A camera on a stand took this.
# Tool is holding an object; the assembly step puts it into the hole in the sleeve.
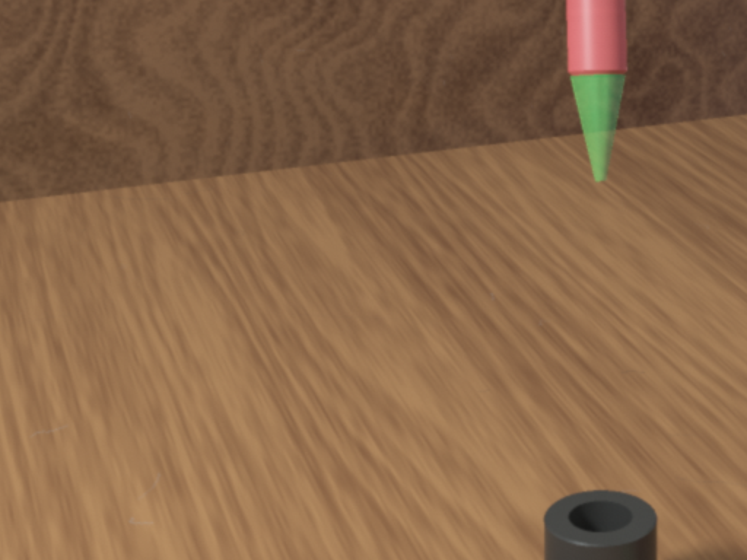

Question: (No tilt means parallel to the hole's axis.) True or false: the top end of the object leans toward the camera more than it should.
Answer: False
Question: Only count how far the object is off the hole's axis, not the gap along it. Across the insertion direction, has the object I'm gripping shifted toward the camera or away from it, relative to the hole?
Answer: It has shifted toward the camera.
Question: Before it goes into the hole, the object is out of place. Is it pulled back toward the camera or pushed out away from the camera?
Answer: Pulled back
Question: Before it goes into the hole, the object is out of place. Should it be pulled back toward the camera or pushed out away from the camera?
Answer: Pushed out
